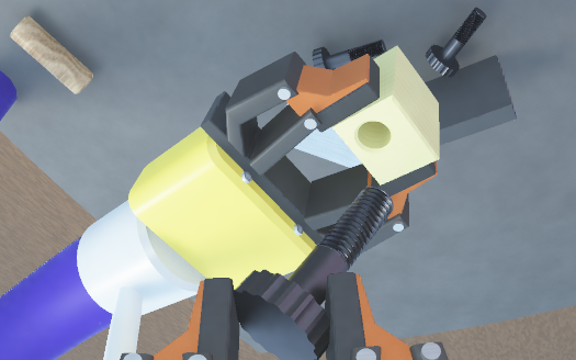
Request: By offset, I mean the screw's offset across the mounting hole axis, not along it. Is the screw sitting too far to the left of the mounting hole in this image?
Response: No
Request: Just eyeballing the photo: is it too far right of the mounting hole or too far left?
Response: It's too far right.
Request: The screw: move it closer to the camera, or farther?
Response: Closer
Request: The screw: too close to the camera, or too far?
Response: Too far
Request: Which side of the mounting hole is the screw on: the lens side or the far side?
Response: the far side
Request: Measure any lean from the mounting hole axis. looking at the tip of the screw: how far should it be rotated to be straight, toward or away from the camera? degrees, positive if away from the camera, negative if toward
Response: +2°
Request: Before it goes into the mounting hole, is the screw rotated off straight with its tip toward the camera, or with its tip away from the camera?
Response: It's rotated with its tip toward the camera.
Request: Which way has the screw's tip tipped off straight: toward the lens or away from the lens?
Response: Toward the lens, by 2°.
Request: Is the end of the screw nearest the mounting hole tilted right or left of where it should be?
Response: right
